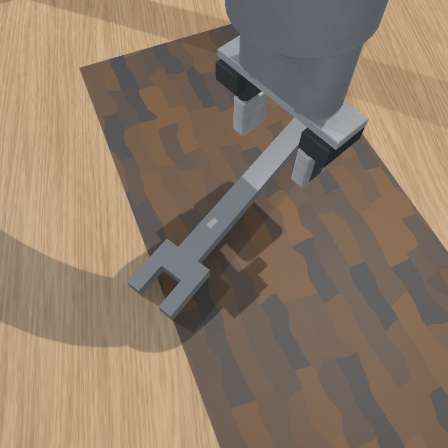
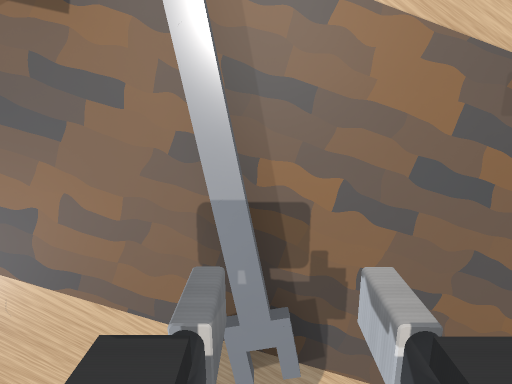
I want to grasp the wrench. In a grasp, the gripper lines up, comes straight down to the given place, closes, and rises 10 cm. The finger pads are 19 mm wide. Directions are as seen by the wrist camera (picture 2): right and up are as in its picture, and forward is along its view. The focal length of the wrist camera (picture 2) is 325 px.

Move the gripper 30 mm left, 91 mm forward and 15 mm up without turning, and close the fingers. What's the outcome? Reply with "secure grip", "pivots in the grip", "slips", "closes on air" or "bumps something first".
secure grip

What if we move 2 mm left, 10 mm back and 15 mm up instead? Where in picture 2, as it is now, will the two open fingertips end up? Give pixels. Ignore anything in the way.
(216, 256) and (363, 256)
